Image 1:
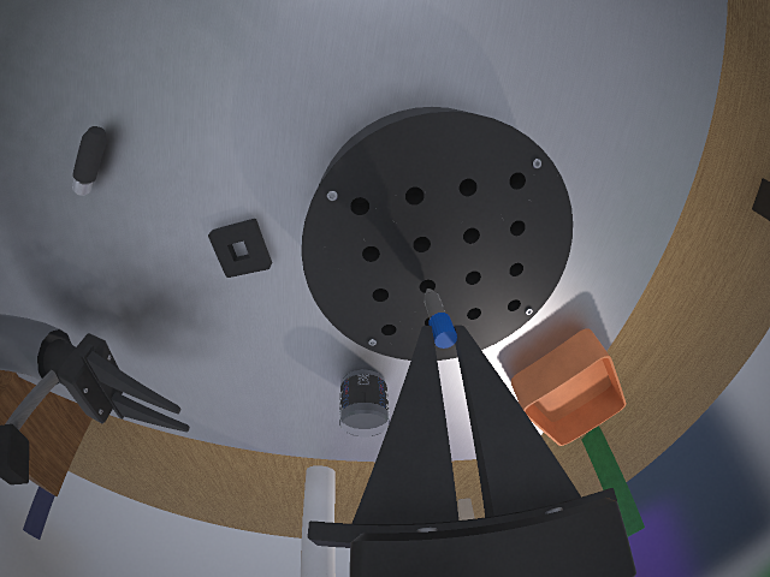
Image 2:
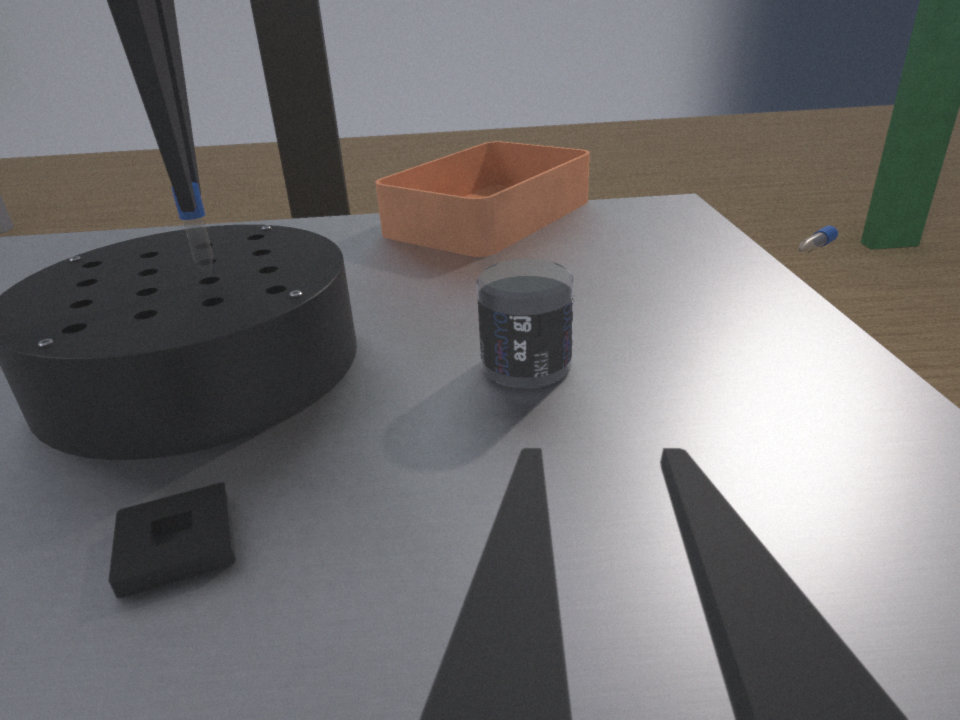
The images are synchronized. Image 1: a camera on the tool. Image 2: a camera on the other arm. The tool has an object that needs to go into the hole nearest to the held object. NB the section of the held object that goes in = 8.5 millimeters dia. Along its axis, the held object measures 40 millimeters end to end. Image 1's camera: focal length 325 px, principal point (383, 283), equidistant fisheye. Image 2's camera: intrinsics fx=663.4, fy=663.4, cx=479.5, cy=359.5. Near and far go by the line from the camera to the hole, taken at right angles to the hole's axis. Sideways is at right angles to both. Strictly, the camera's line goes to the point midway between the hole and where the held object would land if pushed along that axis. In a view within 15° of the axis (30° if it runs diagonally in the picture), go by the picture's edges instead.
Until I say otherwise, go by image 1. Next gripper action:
It's lined up and straight, so push it straight in.
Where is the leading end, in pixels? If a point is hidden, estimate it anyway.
(428, 289)
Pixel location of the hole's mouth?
(427, 286)
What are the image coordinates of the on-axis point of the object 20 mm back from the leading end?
(436, 312)
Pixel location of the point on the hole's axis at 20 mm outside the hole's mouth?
(434, 308)
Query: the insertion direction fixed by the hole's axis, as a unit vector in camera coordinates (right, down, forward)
[-0.06, -0.55, 0.83]
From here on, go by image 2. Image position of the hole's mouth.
(209, 280)
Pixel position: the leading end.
(207, 274)
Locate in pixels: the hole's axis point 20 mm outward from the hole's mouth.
(198, 238)
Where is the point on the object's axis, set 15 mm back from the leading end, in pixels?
(199, 242)
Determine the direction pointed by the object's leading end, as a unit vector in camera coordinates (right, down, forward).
[0.06, 0.88, 0.46]
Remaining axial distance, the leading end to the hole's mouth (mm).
3.2 mm
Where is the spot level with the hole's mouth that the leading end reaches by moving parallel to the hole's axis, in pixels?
(209, 280)
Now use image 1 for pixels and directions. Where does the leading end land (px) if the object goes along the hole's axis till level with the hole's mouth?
(427, 286)
